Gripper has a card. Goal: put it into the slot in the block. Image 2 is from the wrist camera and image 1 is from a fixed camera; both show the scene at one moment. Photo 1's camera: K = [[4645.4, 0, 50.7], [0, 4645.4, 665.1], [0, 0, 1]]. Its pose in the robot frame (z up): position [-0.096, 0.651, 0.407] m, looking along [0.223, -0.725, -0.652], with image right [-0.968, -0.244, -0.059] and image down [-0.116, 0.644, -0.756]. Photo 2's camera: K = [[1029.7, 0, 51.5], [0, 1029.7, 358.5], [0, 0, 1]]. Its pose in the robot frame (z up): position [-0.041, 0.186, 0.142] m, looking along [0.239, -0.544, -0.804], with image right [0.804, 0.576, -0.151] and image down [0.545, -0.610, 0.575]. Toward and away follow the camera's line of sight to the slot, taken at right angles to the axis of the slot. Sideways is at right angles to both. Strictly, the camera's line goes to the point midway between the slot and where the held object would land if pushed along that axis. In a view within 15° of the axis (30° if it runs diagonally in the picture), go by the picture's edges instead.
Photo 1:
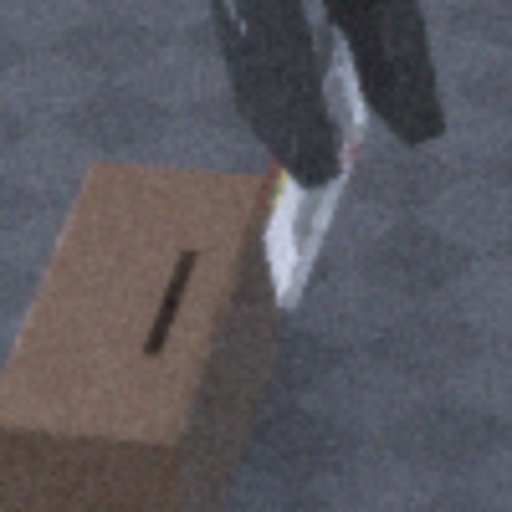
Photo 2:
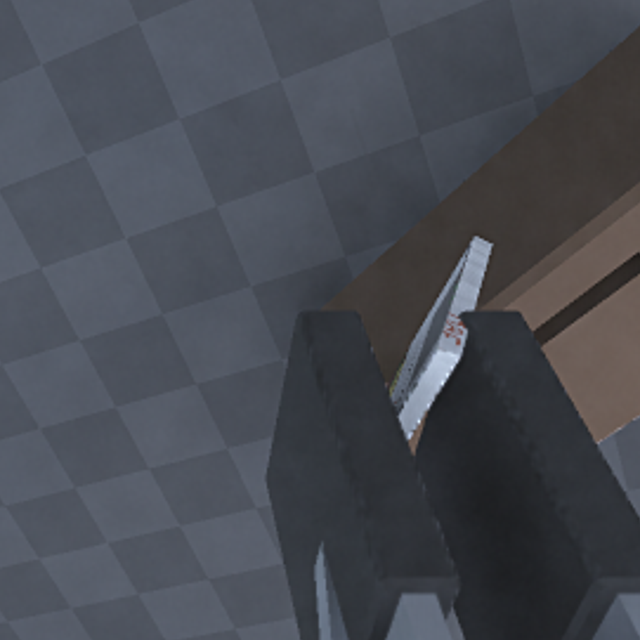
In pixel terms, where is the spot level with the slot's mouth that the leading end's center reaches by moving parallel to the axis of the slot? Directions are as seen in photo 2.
(427, 308)
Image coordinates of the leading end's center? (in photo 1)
(274, 253)
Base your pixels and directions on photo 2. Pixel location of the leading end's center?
(432, 325)
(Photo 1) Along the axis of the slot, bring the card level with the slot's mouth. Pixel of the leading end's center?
(275, 276)
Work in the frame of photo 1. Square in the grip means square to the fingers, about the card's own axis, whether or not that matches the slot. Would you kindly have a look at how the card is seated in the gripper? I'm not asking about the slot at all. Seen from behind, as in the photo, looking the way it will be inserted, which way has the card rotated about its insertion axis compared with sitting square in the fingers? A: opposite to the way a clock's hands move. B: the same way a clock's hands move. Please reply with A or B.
B
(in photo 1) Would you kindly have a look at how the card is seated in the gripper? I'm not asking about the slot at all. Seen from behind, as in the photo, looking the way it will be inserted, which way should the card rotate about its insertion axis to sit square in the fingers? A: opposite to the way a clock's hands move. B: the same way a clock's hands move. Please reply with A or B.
A
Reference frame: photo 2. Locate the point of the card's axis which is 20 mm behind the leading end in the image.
(406, 398)
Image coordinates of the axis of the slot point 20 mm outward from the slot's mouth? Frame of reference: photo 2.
(601, 429)
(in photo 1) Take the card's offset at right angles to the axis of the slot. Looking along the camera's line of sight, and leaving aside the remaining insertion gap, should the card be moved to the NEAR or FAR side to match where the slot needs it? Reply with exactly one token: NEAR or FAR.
NEAR
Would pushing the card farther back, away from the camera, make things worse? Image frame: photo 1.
Yes
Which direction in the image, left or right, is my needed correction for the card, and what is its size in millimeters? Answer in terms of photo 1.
Left, 14.4 mm
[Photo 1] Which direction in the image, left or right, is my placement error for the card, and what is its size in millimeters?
Right, 14.4 mm
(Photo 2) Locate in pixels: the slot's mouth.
(555, 325)
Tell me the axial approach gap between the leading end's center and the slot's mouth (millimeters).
3.9 mm
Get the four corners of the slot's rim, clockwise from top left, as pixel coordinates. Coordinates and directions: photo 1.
(182, 249), (199, 250), (159, 356), (141, 354)
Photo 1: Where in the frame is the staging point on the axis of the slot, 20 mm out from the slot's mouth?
(164, 181)
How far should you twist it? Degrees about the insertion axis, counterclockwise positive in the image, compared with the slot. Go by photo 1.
-20.3
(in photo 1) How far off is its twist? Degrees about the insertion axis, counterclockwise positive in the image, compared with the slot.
+20.3
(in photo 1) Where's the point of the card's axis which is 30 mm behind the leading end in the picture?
(342, 79)
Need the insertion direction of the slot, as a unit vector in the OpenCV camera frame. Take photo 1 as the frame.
[0.06, 0.76, 0.65]
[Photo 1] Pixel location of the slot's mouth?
(171, 301)
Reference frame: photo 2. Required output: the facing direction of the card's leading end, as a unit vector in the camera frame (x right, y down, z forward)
[0.43, -0.40, 0.81]
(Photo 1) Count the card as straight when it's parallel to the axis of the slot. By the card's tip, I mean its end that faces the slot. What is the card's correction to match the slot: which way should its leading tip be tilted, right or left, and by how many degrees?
Right, 19.0 degrees
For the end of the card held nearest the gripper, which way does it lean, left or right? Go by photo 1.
right
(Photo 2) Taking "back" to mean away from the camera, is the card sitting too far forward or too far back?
too far forward
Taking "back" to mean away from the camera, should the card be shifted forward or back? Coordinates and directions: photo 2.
back
